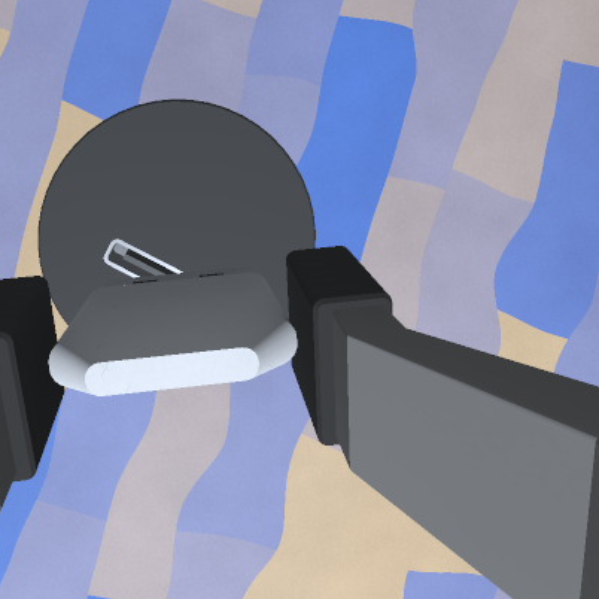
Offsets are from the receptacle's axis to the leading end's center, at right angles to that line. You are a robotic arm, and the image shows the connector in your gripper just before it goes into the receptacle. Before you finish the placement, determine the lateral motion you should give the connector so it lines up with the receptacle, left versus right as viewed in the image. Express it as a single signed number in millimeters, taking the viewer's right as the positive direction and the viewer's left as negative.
-2 mm
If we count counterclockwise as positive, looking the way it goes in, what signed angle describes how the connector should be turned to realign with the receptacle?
-33°
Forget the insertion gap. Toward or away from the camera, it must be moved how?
Away from the camera
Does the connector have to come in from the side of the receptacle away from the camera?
No
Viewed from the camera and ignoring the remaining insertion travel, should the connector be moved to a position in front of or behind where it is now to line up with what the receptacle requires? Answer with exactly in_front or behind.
behind
